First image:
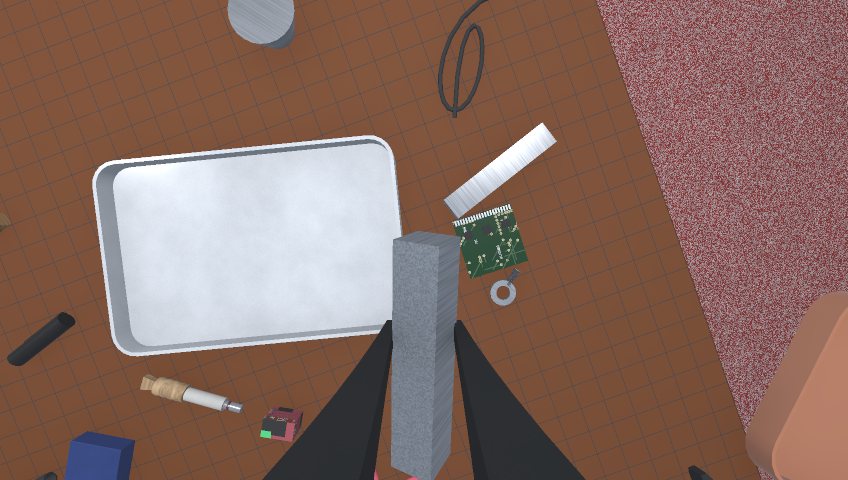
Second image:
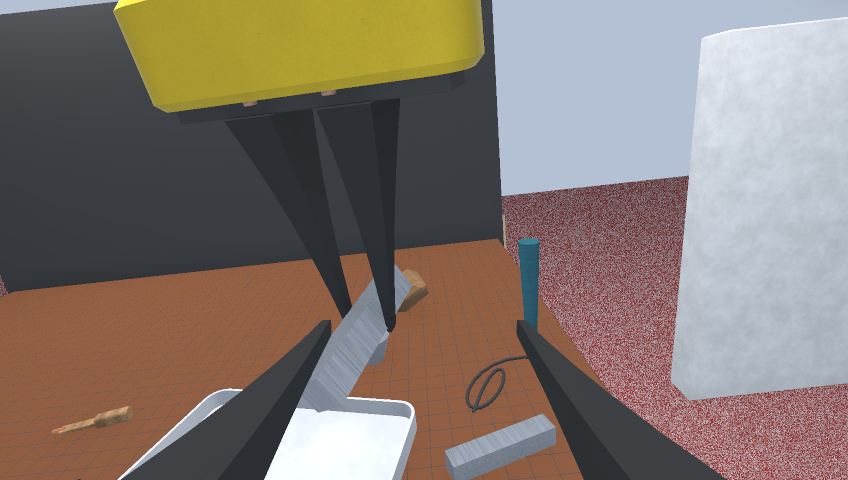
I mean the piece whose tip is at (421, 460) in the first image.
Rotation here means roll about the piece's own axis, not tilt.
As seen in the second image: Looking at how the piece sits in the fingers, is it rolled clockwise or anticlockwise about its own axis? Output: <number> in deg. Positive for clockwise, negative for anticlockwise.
-28
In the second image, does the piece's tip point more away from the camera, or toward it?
toward
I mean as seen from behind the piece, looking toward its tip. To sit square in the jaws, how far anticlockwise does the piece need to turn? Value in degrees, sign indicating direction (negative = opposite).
28
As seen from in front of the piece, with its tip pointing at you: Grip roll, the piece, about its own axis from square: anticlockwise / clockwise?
anticlockwise
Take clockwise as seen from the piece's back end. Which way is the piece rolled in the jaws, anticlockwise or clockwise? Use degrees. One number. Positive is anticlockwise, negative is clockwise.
-28
